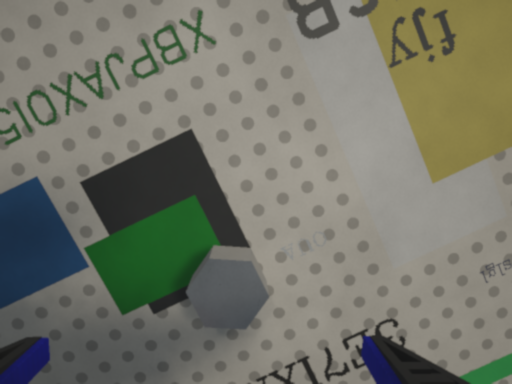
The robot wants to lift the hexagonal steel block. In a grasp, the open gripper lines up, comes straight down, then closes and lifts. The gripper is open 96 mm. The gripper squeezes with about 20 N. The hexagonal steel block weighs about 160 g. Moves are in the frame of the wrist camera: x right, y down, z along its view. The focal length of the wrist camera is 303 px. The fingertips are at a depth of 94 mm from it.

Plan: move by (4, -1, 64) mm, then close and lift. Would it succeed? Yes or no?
Yes

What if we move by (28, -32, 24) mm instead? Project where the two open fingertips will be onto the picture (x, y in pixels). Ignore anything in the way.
(165, 231) and (410, 233)
